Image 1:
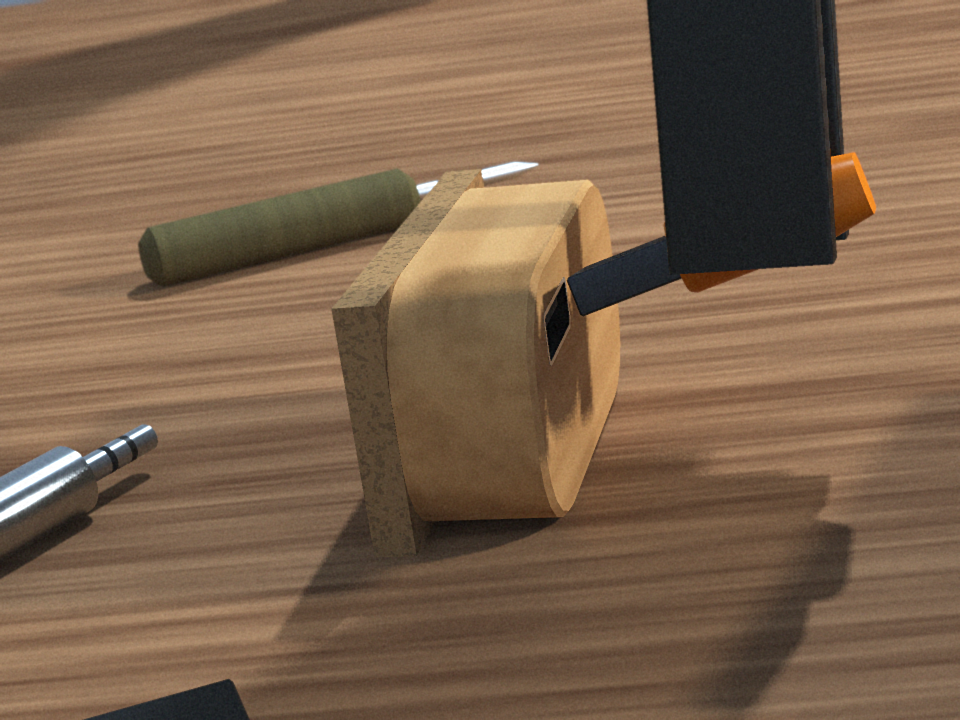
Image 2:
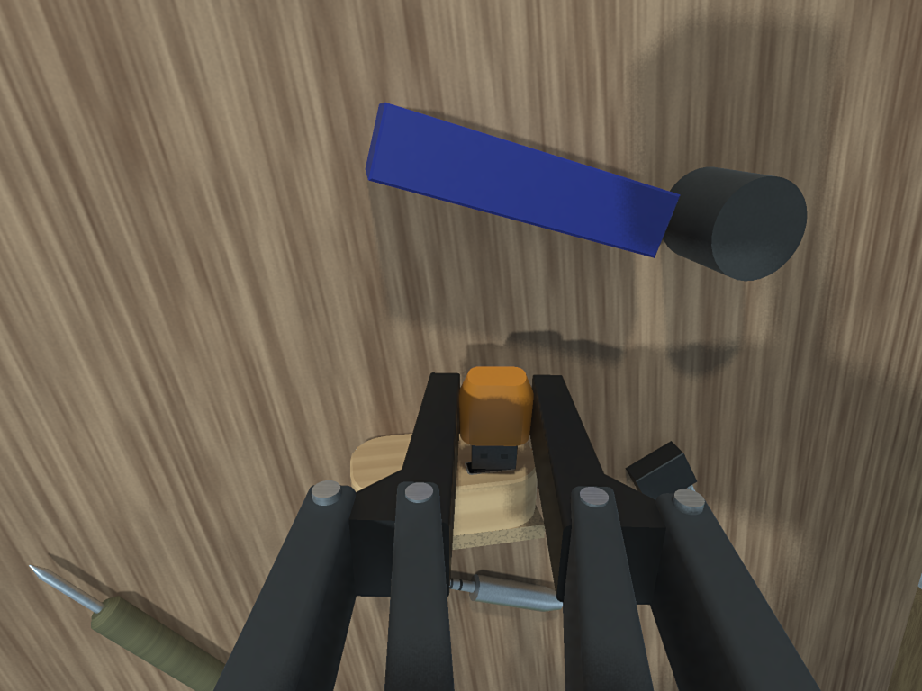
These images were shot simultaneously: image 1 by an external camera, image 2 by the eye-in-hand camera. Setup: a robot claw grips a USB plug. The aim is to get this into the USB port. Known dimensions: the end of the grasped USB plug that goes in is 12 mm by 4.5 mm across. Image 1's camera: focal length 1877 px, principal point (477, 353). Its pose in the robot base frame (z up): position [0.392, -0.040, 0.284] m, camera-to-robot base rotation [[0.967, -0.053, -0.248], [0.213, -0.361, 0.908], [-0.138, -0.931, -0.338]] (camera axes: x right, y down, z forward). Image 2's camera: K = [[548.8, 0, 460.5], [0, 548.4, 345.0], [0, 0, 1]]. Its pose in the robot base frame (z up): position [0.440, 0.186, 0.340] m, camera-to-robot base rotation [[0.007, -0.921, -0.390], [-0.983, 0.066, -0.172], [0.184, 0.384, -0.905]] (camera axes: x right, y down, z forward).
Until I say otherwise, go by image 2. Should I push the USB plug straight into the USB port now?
No. Swing the USB plug's back end 17° to the far side, pivoting on its leading end. Twist it 12° counterclockwise, as seen from its back end. Shift the USB plug 1 mm left and 3 mm to the far side. Then push it straight in.
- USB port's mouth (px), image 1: (557, 320)
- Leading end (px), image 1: (582, 291)
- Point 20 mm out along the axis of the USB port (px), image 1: (737, 309)
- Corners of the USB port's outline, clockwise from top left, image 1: (564, 280), (569, 322), (550, 362), (544, 318)
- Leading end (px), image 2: (493, 462)
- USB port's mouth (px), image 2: (489, 466)
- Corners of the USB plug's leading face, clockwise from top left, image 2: (471, 456), (515, 456), (515, 470), (471, 469)
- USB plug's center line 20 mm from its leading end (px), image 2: (495, 412)
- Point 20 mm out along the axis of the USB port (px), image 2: (492, 403)
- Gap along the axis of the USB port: 3 mm
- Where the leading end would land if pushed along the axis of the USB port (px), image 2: (493, 472)
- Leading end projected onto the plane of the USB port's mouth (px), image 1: (553, 293)
